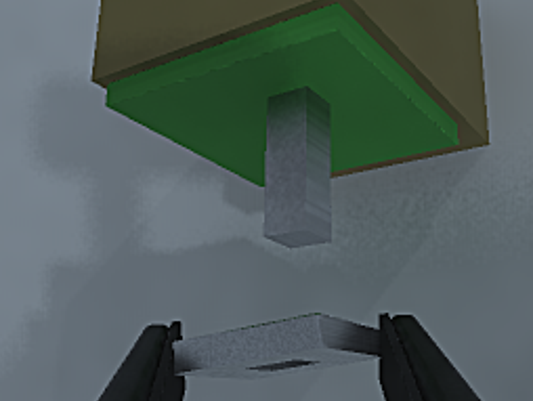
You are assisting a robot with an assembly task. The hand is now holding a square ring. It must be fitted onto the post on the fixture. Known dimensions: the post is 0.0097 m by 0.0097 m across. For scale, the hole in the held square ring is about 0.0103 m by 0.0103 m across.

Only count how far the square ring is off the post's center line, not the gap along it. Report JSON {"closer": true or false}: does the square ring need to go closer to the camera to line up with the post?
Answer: {"closer": false}

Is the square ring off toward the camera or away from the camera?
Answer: toward the camera

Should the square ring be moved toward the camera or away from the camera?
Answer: away from the camera

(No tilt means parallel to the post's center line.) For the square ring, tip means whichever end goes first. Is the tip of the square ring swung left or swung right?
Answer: It's swung left.

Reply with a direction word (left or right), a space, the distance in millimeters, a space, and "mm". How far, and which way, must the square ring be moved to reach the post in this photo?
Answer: right 3.1 mm

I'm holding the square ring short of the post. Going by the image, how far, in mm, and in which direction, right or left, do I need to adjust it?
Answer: 3.1 mm, right

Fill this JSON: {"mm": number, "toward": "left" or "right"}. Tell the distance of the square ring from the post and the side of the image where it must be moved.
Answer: {"mm": 3.1, "toward": "right"}
